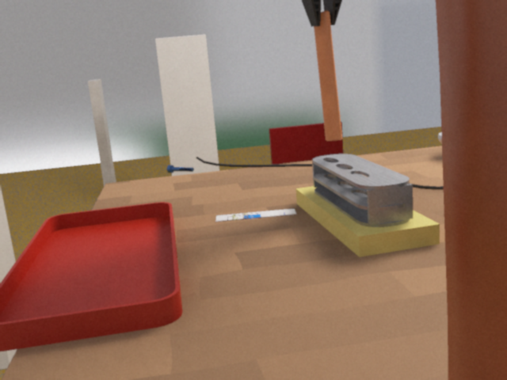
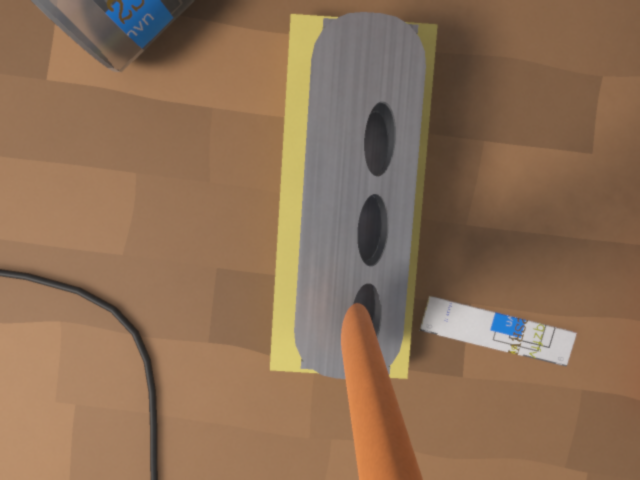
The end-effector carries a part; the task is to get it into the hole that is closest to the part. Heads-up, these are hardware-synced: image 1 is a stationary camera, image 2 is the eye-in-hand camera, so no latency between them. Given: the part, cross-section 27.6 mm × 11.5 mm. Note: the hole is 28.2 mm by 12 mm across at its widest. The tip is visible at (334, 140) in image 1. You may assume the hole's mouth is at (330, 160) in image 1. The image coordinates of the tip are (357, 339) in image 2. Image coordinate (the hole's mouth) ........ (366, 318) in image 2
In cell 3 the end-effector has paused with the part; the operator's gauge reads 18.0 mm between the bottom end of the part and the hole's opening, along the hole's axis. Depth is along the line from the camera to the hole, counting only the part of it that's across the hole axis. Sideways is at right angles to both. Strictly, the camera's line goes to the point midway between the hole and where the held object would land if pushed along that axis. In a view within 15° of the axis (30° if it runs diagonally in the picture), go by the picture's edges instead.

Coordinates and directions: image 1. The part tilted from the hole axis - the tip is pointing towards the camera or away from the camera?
Towards

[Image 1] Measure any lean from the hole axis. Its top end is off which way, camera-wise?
Away from the camera.

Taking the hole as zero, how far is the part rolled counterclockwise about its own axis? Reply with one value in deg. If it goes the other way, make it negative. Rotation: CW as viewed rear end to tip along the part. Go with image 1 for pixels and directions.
6

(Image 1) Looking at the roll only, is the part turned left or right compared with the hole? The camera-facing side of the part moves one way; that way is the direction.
Right

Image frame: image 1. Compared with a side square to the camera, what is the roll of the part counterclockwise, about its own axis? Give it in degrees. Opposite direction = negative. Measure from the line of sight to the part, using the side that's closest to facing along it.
25

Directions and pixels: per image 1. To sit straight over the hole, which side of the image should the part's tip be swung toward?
Left

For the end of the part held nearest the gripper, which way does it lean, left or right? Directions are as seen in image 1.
left

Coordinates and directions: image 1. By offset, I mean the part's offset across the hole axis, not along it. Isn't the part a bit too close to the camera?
No

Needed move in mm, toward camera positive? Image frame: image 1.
4.5 mm
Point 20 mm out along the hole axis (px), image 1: (329, 139)
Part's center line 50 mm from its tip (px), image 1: (328, 87)
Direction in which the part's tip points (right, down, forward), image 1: [0.12, 0.99, 0.11]
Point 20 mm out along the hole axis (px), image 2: (373, 333)
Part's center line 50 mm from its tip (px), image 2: (377, 430)
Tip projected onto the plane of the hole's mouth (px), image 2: (352, 325)
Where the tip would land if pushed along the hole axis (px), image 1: (334, 158)

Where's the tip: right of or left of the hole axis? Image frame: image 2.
Left
